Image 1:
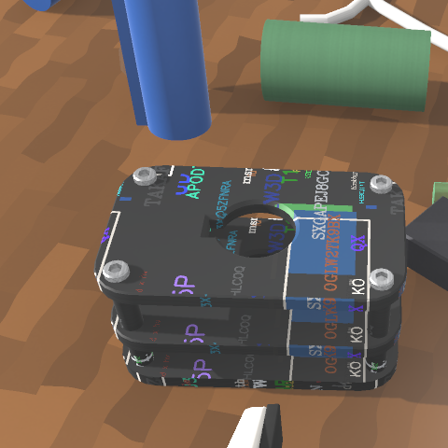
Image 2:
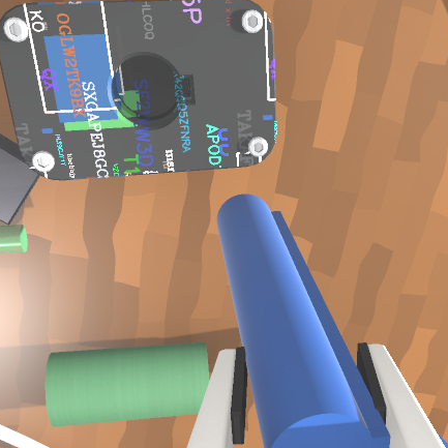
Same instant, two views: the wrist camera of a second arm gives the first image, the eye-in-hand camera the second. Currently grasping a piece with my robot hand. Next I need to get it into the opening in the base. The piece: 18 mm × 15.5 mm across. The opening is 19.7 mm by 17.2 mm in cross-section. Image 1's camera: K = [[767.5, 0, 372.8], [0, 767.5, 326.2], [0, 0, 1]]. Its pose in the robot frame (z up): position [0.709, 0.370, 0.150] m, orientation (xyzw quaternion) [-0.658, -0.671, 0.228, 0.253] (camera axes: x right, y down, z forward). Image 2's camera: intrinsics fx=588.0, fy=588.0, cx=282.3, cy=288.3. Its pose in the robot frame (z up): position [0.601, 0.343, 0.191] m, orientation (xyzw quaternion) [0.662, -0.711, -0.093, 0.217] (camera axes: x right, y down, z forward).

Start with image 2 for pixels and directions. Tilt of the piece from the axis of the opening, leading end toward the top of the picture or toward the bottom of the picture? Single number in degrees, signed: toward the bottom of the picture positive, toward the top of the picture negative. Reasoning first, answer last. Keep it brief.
Leading end at (244, 220)
50 mm back along its center line: (272, 308)
If it were straight, that would be at (275, 297)
The difference has a component of 10.7 px toward the bottom of the picture
At about 4.34 px/mm, that's 10.7 / 4.34 = 2.5 mm
Its back end leans asin(2.5 / 50) = 3° that way, so its leading end points toward the top of the picture
Answer: -3
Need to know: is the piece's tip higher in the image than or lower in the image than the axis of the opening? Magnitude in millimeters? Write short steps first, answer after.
Leading end at (244, 220), opening at (146, 92)
Gap along the axis ≈ 1.4 mm
Pushed straight in, it lands at (243, 218)
Its miss has a component of 130.1 px toward the bottom of the picture
Scale that way ≈ 3.74 px/mm
Offset = 130.1 / 3.74 = 34.8 mm
Answer: 34.8 mm lower
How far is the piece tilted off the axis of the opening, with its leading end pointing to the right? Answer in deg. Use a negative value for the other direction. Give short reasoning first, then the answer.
Leading end at (244, 220)
50 mm back along its center line: (272, 308)
If it were straight, that would be at (275, 297)
The difference has a component of 2.4 px to the left
At about 4.79 px/mm, that's 2.4 / 4.79 = 0.5 mm
Its back end leans asin(0.5 / 50) = 1° that way, so its leading end points to the right
Answer: 1
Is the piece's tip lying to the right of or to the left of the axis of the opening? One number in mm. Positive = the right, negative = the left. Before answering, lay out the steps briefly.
Leading end at (244, 220), opening at (146, 92)
Gap along the axis ≈ 1.4 mm
Pushed straight in, it lands at (243, 218)
Its miss has a component of 88.9 px to the right
Scale that way ≈ 3.77 px/mm
Offset = 88.9 / 3.77 = 23.6 mm
Answer: 23.6
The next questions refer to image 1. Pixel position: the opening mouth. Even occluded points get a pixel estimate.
(256, 227)
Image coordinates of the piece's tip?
(180, 122)
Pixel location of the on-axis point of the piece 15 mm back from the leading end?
(171, 67)
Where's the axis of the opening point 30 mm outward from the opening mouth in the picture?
(244, 111)
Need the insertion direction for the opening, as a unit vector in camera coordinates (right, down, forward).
[-0.04, 0.64, 0.77]
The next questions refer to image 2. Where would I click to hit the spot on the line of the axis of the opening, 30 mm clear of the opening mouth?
(143, 110)
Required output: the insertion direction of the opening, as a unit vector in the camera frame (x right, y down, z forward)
[-0.19, -0.42, 0.89]
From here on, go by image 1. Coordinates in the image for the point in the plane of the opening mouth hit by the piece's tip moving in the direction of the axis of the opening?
(180, 127)
